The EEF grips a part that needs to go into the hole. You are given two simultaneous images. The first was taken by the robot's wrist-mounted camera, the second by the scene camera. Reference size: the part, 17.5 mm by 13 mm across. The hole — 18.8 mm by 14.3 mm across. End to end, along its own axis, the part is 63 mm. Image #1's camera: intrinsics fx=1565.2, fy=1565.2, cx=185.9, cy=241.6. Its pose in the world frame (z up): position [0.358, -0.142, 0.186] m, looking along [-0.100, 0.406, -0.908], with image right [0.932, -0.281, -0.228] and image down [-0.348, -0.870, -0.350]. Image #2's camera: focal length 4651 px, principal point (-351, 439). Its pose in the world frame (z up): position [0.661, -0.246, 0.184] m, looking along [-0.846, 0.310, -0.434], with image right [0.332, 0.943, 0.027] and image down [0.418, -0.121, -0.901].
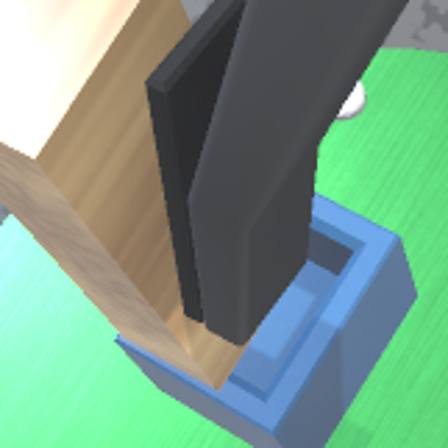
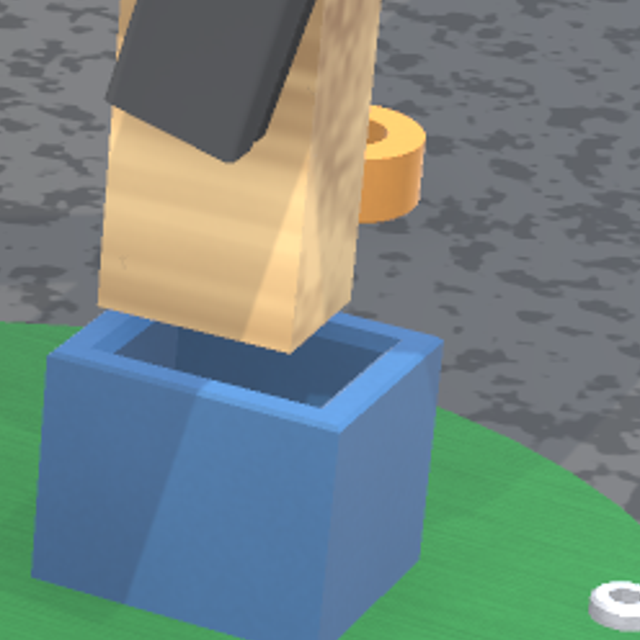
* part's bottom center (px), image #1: (211, 297)
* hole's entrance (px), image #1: (255, 287)
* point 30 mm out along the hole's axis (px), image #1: (194, 184)
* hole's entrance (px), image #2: (247, 343)
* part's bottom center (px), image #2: (224, 303)
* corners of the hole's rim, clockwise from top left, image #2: (108, 346), (181, 289), (385, 341), (315, 400)
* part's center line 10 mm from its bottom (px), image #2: (234, 194)
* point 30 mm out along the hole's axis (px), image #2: (278, 6)
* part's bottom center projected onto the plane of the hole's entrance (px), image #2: (222, 321)
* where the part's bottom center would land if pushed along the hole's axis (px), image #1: (215, 302)

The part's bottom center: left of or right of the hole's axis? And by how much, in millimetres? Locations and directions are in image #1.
left, 4.6 mm

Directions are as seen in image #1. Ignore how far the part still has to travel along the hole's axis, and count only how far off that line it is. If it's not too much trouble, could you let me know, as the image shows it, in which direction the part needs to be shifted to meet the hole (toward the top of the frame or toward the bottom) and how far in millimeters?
Toward the top of the frame, 1.3 mm
